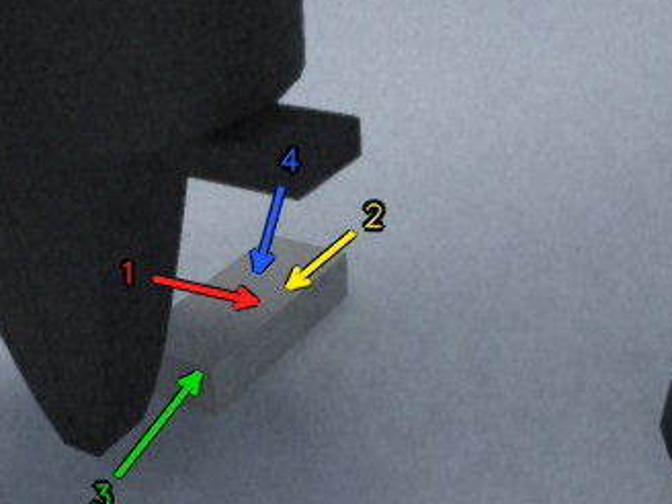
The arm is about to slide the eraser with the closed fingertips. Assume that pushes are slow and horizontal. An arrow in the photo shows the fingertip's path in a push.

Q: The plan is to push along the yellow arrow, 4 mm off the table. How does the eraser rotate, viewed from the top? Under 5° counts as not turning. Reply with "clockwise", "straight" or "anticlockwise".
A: straight
